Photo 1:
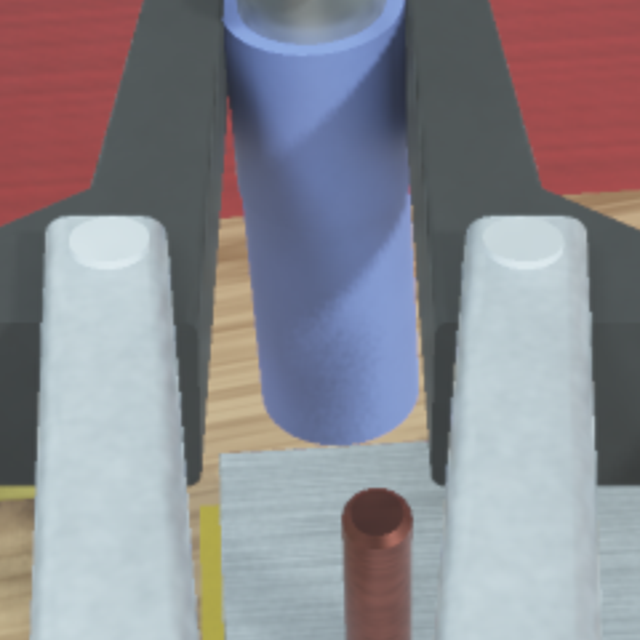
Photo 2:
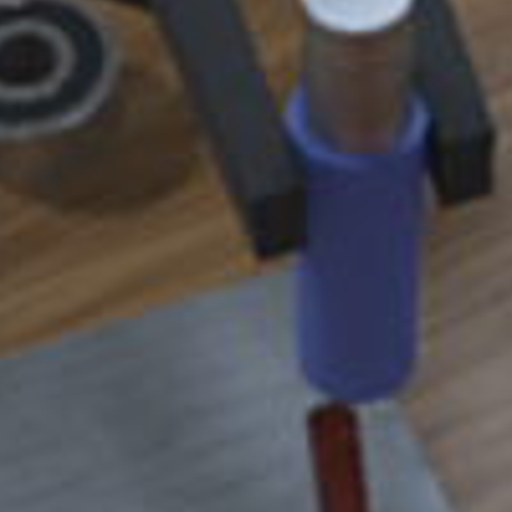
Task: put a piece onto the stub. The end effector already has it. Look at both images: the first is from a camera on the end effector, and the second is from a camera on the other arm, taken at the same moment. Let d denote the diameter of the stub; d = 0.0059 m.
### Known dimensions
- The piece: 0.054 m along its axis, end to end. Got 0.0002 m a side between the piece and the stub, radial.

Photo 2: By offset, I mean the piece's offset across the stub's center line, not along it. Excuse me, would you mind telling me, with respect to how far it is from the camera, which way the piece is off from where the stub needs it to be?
Too near the camera
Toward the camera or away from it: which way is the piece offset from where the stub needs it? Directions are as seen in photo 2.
Toward
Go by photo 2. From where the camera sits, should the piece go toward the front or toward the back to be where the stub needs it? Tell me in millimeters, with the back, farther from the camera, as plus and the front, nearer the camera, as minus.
+3.0 mm
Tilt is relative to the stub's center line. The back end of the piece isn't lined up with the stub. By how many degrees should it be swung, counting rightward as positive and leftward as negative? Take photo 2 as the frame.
-4°
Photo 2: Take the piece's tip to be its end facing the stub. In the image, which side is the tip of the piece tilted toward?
Left
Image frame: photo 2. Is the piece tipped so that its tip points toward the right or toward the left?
Its tip points toward the left.
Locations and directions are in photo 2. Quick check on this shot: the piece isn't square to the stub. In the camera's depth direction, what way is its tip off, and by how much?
Away from the camera, 9°
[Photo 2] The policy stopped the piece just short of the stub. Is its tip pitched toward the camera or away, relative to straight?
Its tip is pitched away from the camera.
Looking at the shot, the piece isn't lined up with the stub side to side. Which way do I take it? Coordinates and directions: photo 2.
Left
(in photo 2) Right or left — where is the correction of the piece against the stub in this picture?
Left
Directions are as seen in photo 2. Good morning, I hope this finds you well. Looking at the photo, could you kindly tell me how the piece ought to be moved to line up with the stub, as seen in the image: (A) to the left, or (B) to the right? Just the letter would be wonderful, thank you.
A
